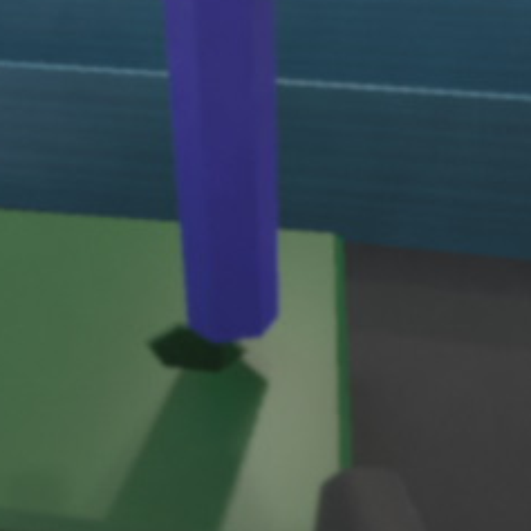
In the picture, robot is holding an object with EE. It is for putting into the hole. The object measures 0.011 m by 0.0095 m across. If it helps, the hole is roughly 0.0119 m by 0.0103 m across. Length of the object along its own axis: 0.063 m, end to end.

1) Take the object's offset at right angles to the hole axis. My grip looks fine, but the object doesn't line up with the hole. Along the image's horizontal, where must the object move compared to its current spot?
To the left of it.
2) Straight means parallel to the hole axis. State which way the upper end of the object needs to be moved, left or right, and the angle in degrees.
Right, 6.9 degrees
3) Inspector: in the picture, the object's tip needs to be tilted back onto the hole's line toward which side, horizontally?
Left
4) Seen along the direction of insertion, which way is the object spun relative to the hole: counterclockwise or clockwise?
It's spun counterclockwise.
